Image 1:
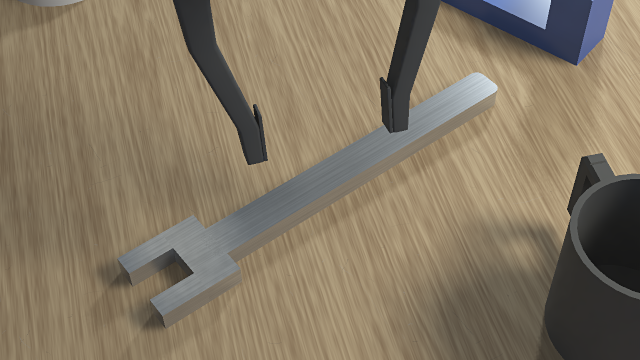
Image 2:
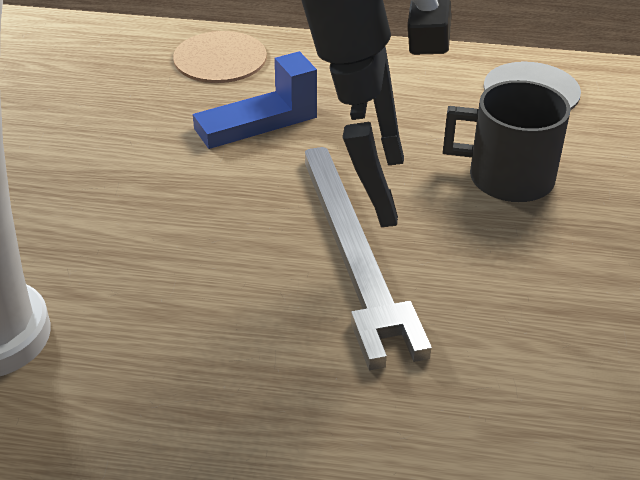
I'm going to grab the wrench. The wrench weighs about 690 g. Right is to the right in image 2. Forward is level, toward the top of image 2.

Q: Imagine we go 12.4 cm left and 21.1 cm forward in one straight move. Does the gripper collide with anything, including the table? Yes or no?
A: No
